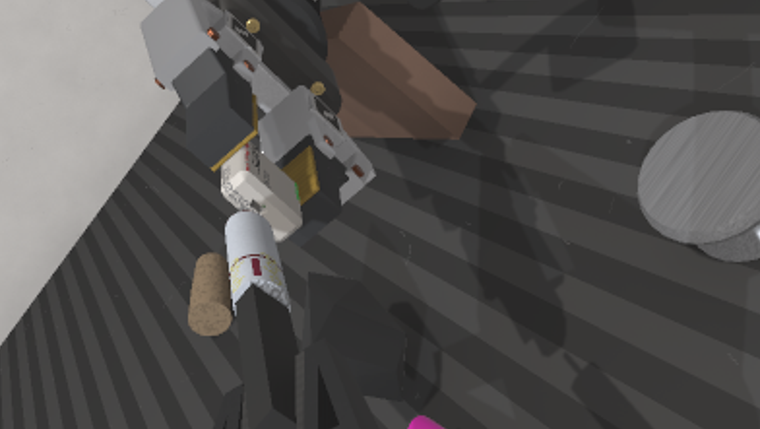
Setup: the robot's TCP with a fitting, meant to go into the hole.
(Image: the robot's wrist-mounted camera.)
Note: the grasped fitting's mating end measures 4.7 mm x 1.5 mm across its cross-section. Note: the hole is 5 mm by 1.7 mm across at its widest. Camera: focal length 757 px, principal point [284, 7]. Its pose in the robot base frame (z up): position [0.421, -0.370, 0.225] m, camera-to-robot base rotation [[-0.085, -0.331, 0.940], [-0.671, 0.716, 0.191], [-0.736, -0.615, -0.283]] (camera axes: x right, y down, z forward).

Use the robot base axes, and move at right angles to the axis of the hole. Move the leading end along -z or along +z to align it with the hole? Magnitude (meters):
-z, 0.004 m
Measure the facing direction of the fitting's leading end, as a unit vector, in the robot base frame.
[0.98, 0.15, -0.08]
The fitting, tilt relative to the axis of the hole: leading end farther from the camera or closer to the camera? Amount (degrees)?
farther, 9°
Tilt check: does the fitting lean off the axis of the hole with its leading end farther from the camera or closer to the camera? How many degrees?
farther, 9°
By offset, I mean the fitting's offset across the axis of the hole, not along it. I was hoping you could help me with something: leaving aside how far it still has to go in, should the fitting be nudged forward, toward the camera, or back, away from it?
back
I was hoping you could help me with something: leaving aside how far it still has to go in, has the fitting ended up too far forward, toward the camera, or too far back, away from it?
forward
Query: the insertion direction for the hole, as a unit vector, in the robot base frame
[1.00, 0.00, -0.04]
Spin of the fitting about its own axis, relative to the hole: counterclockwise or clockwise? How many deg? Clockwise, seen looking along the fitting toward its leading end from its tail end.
Hard to tell from this view: probably between 17° clockwise and 12° counterclockwise. I'd look again from closer, or from another side.
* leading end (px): [246, 214]
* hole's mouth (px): [257, 207]
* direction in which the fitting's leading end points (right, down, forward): [-0.13, -0.16, 0.98]
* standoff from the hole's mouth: 0.007 m
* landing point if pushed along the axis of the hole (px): [245, 199]
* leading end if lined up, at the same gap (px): [257, 222]
